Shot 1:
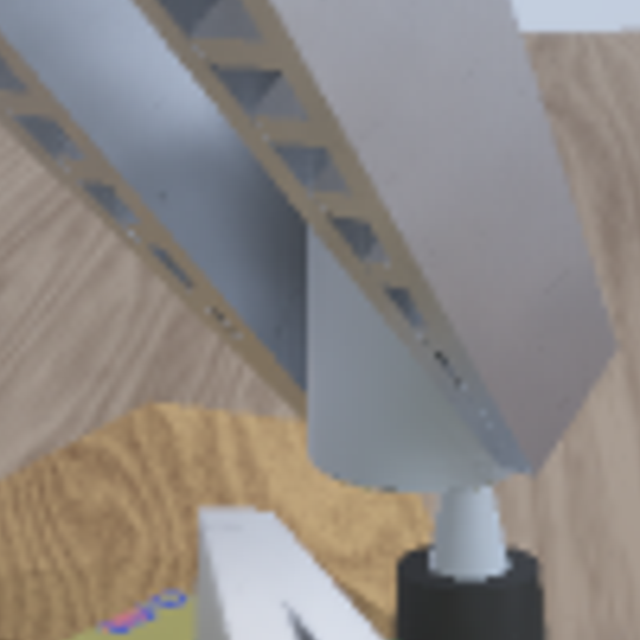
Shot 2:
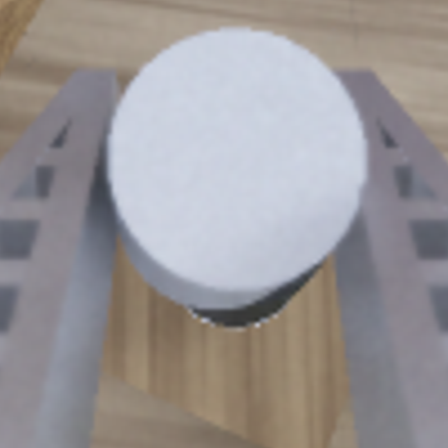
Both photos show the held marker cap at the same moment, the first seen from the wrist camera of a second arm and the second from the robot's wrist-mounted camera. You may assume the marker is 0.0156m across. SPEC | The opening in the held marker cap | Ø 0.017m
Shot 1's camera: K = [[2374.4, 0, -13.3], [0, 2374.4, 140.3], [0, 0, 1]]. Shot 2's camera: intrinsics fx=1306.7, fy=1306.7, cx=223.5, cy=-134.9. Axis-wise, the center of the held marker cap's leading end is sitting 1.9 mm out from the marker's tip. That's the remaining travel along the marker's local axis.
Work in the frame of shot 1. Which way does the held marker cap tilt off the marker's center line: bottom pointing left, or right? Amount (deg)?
2° left

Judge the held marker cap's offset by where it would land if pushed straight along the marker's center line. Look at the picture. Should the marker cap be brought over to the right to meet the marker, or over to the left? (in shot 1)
right

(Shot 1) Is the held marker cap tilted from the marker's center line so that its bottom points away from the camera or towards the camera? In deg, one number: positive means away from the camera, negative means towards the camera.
2

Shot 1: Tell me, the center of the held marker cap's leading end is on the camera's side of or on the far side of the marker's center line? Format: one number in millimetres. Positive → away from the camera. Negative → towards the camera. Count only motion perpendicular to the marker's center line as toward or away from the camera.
0.2
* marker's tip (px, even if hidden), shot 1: [466, 478]
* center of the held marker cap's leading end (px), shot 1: [414, 458]
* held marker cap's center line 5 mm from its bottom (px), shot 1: [414, 409]
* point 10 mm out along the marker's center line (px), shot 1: [463, 379]
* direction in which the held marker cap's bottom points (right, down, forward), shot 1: [0.04, 0.98, 0.20]
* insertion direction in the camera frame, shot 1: [0.06, 0.99, 0.16]
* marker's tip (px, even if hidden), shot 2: [251, 178]
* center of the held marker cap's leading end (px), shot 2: [215, 205]
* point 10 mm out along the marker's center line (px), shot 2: [254, 163]
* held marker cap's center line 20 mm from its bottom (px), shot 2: [227, 179]
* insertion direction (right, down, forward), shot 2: [-0.01, 0.37, 0.93]
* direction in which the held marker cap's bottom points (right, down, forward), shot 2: [-0.06, 0.36, 0.93]
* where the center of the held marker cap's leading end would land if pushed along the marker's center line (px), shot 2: [215, 208]
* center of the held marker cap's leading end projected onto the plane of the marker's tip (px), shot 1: [415, 477]

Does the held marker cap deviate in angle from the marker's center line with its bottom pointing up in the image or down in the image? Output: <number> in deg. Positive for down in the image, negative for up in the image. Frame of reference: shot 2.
-1

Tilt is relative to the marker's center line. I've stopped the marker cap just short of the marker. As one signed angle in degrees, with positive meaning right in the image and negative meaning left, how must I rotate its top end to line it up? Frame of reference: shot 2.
-3°

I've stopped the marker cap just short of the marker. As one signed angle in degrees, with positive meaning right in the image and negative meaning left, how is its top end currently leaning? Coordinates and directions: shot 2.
3°
